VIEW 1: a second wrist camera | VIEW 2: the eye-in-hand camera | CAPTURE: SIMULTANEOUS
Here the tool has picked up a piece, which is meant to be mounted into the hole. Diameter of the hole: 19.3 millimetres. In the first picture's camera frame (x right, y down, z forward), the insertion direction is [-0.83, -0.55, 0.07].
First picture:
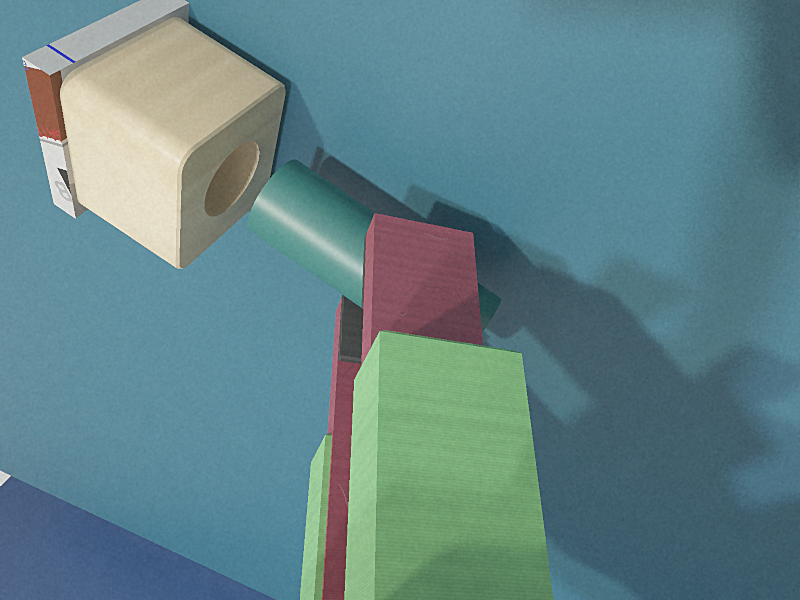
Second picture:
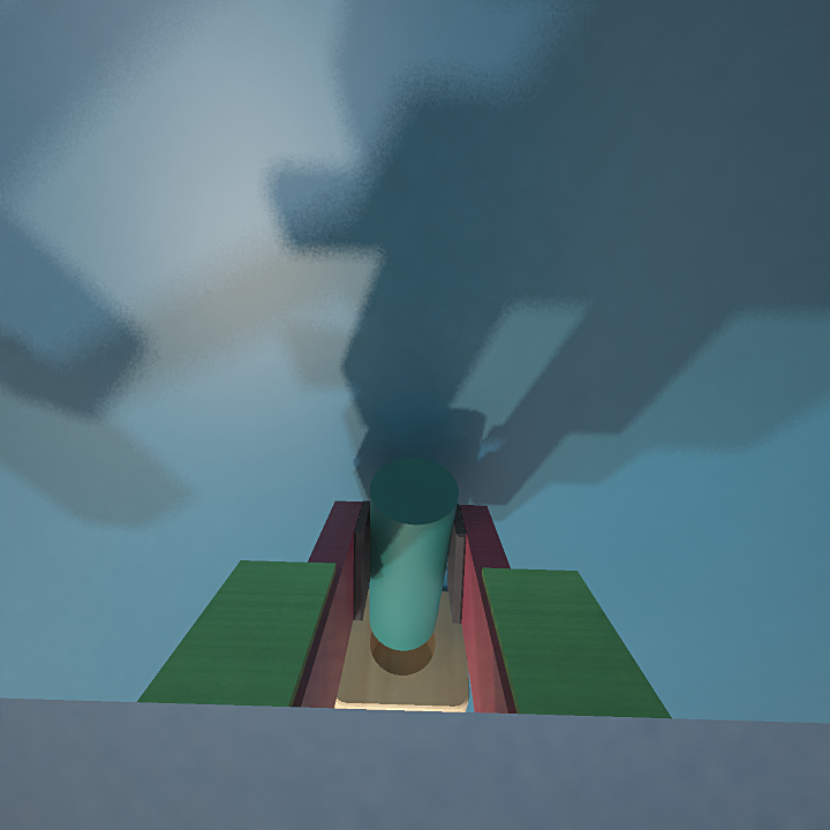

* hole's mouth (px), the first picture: x=232, y=179
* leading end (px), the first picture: x=274, y=196
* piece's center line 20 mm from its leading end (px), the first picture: x=347, y=246
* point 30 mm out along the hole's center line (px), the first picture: x=344, y=252
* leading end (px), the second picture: x=403, y=617
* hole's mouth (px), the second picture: x=402, y=641
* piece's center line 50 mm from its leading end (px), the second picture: x=413, y=502
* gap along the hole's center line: 9.4 mm
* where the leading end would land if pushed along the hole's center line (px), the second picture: x=402, y=633
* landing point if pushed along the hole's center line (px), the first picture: x=239, y=173

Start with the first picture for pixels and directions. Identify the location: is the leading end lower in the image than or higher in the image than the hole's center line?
higher

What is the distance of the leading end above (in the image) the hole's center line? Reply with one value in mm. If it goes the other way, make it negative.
2.0

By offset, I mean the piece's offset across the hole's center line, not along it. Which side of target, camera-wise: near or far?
Far.

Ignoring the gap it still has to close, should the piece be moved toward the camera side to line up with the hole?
Yes

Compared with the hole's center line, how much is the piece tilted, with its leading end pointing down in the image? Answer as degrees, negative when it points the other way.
-1
